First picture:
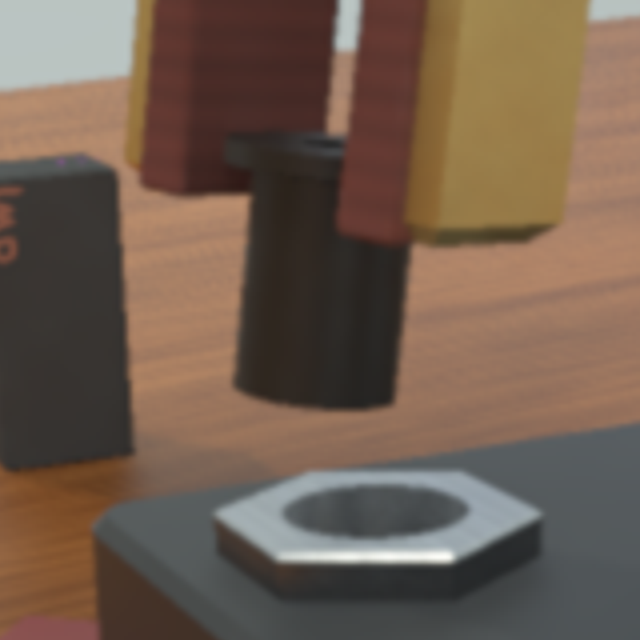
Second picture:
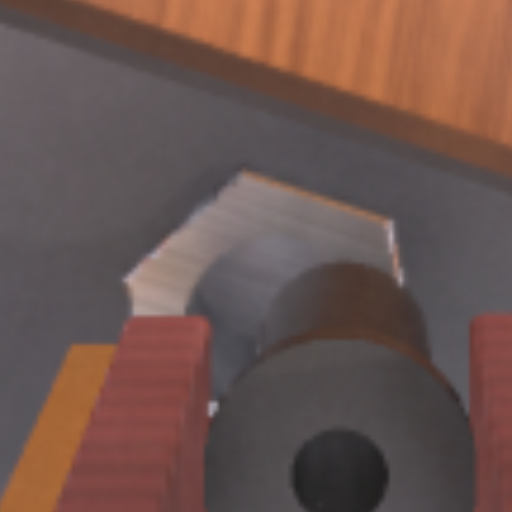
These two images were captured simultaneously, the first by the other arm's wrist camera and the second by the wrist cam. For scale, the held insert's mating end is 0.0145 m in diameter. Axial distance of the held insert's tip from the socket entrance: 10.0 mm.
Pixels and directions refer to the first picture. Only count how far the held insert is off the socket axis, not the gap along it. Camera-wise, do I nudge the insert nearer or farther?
nearer

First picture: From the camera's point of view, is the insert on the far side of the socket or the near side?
The far side
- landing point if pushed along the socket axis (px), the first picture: (317, 500)
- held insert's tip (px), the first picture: (313, 392)

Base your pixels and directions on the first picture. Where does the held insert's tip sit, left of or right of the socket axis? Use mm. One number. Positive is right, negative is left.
-5.0

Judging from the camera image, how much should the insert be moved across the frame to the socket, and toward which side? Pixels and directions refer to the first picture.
5.0 mm toward the right
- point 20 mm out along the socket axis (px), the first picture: (368, 287)
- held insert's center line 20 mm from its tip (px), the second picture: (340, 462)
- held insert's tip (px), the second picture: (344, 346)
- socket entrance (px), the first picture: (375, 510)
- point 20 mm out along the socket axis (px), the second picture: (274, 402)
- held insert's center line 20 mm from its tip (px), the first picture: (336, 167)

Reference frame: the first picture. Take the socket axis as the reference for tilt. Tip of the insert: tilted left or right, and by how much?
Left by 8°

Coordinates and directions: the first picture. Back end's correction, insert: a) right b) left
b
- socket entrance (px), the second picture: (272, 329)
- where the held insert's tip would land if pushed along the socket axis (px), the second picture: (338, 314)
